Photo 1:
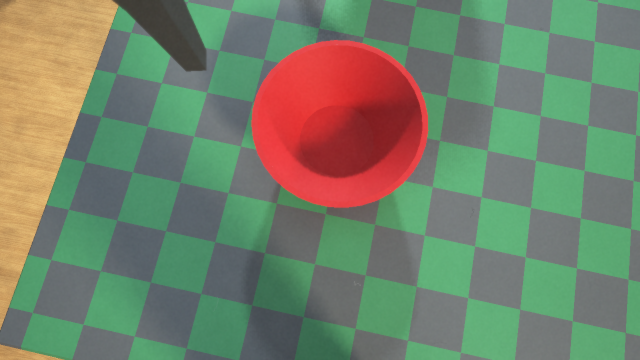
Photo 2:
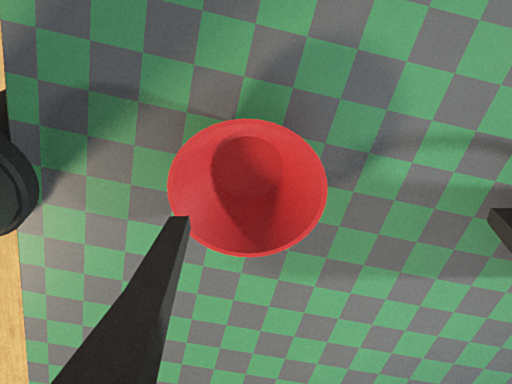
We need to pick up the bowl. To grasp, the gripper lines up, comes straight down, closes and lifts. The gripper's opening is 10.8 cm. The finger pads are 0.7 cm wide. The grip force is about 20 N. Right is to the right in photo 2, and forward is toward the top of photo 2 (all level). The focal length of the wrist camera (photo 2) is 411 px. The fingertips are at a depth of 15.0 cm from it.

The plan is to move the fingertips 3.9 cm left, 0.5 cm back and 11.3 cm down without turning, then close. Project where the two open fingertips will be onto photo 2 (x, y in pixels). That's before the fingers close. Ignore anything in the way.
(154, 122) and (331, 116)

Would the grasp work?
No

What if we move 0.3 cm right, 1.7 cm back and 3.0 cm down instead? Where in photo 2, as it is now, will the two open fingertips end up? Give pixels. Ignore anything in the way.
(210, 215) and (453, 209)

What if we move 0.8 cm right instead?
(211, 221) and (510, 214)

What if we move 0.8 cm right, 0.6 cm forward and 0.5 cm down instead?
(213, 201) and (508, 193)

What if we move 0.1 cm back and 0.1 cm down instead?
(190, 222) and (486, 214)

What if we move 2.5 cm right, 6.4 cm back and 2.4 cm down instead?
(257, 301) and (478, 297)

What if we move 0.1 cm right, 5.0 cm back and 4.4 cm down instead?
(212, 252) and (421, 247)

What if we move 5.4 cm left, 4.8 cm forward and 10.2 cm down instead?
(109, 34) and (316, 26)
